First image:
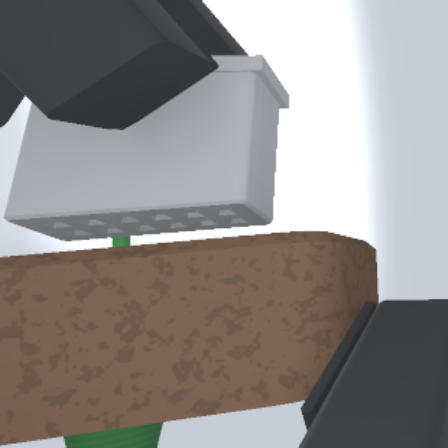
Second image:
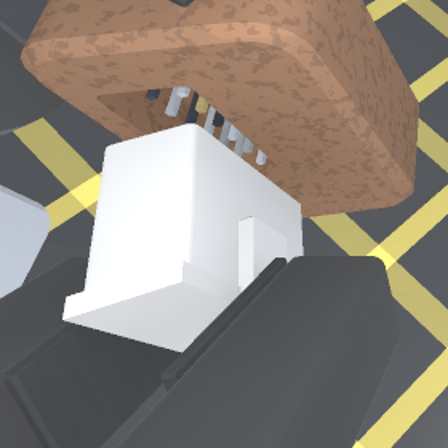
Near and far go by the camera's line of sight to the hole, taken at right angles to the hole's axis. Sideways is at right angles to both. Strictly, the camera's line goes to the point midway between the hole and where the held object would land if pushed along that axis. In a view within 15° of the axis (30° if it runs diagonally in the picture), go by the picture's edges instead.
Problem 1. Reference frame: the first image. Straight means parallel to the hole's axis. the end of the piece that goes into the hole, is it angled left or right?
left
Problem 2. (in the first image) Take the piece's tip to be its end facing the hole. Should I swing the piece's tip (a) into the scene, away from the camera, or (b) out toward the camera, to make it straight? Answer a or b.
a
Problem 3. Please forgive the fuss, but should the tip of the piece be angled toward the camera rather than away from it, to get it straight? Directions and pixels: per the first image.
No
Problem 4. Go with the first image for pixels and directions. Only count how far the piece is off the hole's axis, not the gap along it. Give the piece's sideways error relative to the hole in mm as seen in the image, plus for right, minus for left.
+2.3 mm
